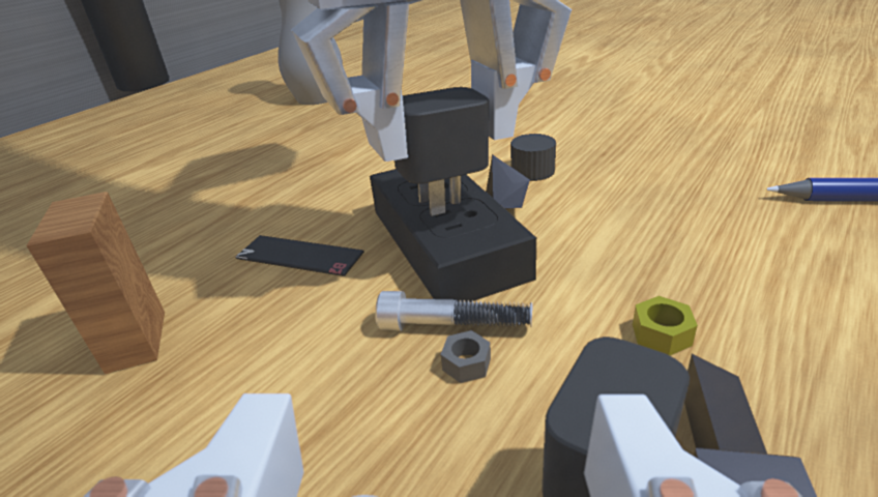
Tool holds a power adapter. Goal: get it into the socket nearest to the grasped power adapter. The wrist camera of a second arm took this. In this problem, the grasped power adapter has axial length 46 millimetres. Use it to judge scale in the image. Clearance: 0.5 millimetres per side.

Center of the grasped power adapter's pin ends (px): (443, 205)
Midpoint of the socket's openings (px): (458, 216)
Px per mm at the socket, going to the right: 2.3
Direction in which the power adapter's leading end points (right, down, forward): [0.04, 0.84, 0.54]
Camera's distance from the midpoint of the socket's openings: 24.0 cm
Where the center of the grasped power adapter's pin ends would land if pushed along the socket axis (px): (444, 219)
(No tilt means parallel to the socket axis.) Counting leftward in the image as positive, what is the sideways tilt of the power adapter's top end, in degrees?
-2°
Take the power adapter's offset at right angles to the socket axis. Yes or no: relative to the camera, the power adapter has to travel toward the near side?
No
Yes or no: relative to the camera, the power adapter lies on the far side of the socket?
No
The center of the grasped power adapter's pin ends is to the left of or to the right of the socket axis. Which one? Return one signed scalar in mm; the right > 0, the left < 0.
-6.3
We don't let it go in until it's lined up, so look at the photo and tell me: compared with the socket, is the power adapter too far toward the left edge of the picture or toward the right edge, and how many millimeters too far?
Toward the left edge, 6.3 mm
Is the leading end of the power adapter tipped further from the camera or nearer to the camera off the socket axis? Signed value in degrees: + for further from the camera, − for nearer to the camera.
-1
